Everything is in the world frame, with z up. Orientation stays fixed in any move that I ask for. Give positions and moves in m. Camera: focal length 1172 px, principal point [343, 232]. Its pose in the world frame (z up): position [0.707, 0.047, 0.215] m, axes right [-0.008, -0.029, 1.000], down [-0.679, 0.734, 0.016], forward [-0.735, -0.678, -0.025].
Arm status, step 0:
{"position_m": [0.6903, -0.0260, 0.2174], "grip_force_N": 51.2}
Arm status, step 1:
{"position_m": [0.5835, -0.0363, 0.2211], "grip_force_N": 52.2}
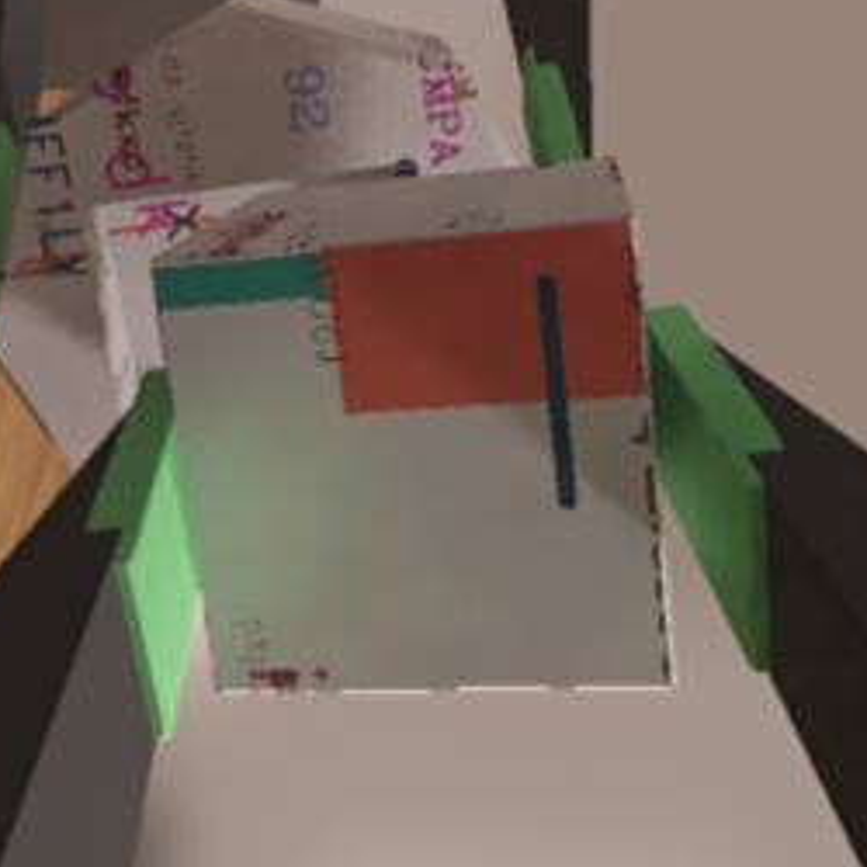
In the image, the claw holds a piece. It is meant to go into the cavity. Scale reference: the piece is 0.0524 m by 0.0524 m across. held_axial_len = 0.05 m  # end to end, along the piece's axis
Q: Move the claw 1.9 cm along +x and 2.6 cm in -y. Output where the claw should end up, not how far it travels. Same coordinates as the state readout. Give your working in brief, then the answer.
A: Now at [0.5835, -0.0363, 0.2211]
Move by [0.0190, -0.0260, 0.0000]
x: 0.5835 + 0.0190 = 0.6025
y: -0.0363 - 0.0260 = -0.0623
z: 0.2211 + 0.0000 = 0.2211
Final answer: [0.6025, -0.0623, 0.2211]

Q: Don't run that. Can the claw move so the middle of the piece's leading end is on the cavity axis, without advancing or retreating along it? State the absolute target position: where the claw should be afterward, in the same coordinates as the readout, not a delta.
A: [0.5784, -0.0325, 0.1934]

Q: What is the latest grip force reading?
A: 52.2 N
